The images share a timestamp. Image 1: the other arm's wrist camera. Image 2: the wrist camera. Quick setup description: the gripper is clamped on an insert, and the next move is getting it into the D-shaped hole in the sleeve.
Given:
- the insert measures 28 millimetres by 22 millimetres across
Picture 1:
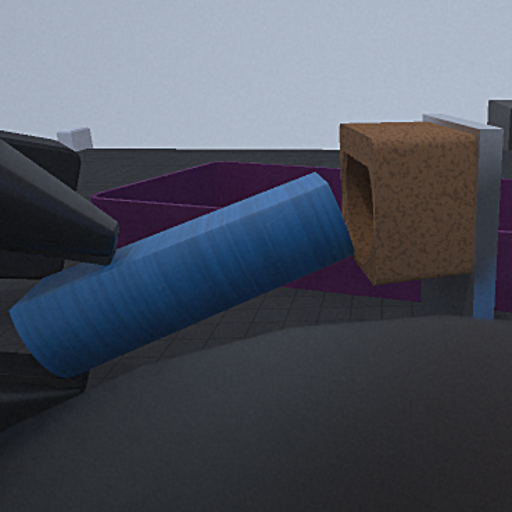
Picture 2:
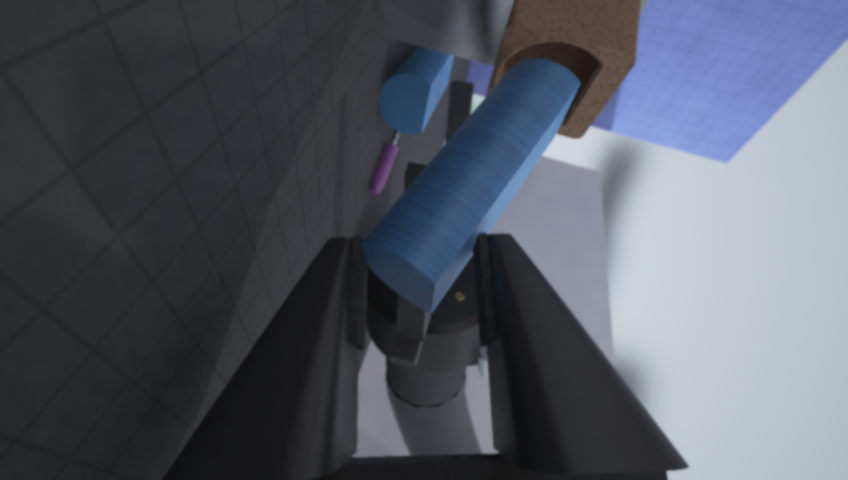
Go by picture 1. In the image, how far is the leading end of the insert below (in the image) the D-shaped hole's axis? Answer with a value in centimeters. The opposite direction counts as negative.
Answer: +0.11
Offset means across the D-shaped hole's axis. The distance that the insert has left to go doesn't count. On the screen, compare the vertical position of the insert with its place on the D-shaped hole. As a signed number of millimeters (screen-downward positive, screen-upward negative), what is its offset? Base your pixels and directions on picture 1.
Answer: +1.1 mm
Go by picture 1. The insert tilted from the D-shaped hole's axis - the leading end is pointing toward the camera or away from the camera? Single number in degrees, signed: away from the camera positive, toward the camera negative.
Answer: -6
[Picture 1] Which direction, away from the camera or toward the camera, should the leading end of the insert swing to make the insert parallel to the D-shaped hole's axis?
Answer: away
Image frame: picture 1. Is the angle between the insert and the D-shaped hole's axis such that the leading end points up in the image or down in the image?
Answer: up
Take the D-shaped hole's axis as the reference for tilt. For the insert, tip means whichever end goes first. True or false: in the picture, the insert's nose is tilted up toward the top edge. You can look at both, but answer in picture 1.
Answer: True
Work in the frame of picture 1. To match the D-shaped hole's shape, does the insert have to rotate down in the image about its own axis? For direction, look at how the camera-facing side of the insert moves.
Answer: yes
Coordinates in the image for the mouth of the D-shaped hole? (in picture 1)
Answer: (356, 199)
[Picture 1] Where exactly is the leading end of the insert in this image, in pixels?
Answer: (332, 205)
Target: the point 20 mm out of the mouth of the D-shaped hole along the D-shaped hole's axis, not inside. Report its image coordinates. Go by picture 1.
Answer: (278, 205)
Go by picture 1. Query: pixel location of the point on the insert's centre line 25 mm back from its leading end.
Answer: (239, 243)
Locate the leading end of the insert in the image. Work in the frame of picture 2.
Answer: (542, 101)
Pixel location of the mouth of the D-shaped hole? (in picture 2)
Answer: (548, 89)
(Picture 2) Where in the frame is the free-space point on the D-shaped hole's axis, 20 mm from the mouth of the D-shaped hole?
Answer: (538, 138)
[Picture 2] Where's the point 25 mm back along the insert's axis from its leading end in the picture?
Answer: (501, 155)
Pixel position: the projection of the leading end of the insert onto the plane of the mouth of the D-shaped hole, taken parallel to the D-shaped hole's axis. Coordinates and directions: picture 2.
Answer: (545, 87)
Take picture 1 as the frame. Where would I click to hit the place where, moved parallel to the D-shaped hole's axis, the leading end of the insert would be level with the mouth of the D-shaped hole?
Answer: (356, 203)
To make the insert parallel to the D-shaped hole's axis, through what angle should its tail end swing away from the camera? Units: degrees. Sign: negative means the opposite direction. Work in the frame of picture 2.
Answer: +5
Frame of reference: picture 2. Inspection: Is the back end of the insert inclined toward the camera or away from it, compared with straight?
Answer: The back end is inclined 5° toward the camera.
